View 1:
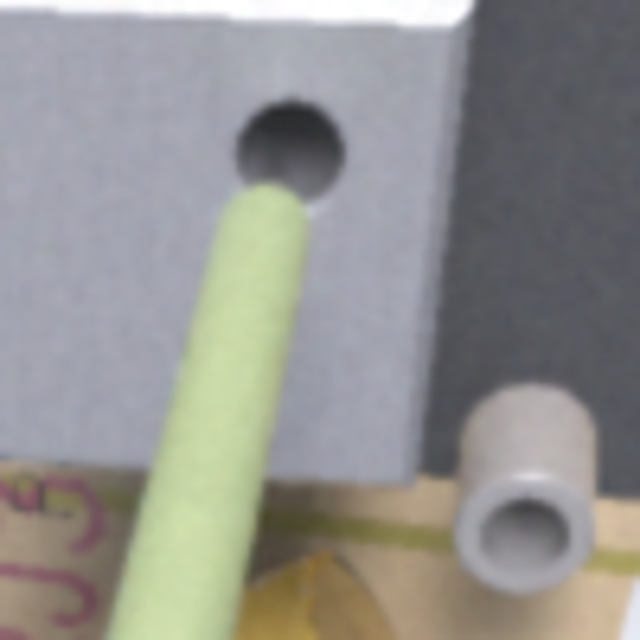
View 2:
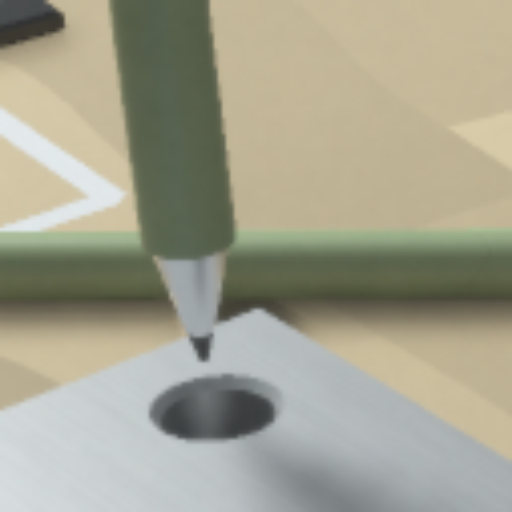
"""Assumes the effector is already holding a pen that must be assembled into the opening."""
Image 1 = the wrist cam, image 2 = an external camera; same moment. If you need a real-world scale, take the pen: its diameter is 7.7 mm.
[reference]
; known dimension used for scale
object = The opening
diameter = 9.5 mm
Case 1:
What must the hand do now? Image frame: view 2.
It's lined up and straight, so push it straight in.
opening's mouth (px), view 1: (289, 158)
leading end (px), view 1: (276, 179)
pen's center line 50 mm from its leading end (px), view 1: (207, 475)
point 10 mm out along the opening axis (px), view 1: (277, 207)
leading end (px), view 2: (204, 359)
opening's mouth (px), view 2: (217, 407)
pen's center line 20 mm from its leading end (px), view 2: (174, 125)
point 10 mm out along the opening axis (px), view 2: (202, 294)
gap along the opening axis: 4.5 mm
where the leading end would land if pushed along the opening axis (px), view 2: (210, 410)
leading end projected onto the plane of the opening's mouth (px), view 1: (281, 157)
